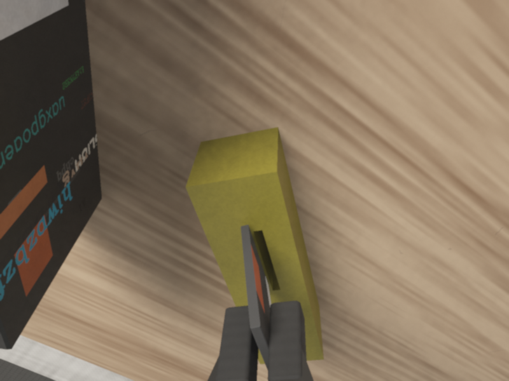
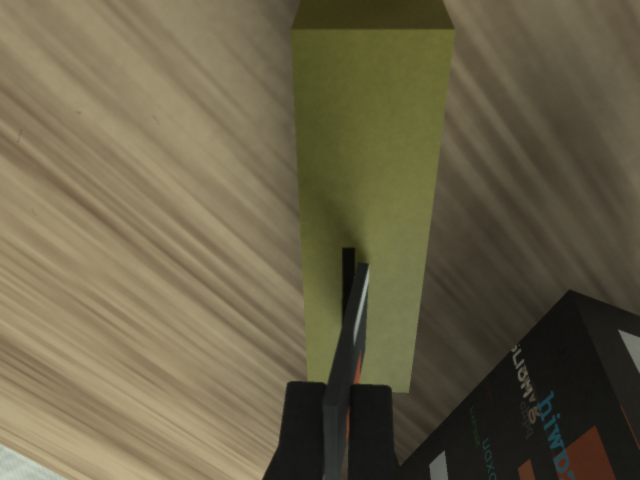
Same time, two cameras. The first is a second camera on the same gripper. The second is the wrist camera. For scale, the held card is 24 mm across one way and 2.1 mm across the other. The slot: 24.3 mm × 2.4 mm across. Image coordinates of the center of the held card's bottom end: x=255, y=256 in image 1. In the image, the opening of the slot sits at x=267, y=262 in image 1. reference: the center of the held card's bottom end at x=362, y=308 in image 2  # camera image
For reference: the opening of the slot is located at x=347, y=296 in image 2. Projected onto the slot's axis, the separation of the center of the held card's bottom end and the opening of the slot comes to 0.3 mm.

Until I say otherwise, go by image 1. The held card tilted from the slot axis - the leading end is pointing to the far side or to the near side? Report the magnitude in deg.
Far side, 2°
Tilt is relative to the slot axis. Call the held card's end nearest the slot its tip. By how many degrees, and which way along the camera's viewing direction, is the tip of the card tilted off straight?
2° away from the camera
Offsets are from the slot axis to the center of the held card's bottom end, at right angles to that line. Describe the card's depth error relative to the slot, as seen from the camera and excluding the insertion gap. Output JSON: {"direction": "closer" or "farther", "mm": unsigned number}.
{"direction": "closer", "mm": 2.1}
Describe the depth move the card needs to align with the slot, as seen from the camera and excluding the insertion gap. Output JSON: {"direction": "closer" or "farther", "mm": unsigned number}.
{"direction": "farther", "mm": 2.1}
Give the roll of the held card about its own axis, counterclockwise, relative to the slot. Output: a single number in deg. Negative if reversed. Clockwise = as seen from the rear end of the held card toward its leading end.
0
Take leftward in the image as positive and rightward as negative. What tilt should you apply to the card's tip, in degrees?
-8°
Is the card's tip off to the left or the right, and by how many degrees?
The left, 8°
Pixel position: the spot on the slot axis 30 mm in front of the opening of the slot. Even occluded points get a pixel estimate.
x=263, y=360
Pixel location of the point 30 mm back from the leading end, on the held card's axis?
x=267, y=352
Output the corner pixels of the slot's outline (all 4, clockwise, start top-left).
x=253, y=231, x=262, y=230, x=280, y=289, x=272, y=290
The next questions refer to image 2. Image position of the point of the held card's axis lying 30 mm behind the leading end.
x=332, y=440
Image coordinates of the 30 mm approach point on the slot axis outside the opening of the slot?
x=343, y=430
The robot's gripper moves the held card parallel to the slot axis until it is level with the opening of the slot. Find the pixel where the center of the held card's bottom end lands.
x=362, y=307
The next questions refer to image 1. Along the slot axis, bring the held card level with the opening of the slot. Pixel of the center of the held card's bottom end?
x=255, y=256
